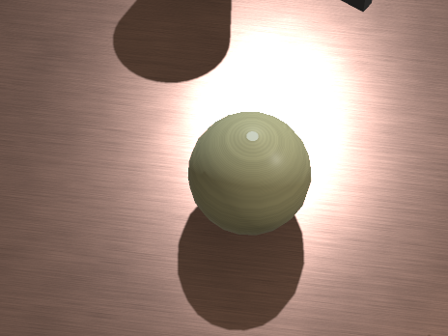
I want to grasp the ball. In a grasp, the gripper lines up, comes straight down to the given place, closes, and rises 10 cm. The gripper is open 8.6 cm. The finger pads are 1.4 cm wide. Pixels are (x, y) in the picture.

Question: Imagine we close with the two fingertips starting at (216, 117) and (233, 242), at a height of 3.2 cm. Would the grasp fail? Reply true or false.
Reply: false
